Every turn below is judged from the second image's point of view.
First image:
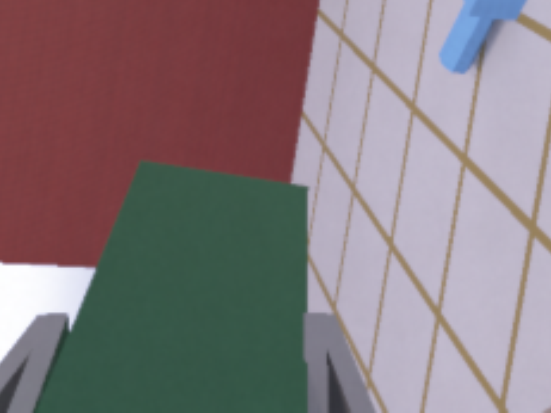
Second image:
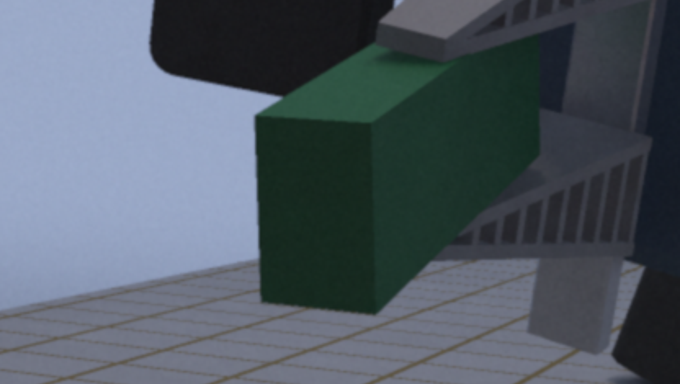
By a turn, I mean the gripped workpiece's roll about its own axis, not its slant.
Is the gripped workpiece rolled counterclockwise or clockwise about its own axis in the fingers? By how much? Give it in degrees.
Counterclockwise, 9 deg
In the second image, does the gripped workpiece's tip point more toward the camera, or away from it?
Toward
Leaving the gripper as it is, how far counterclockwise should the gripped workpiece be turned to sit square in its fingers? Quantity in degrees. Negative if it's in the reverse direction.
-9
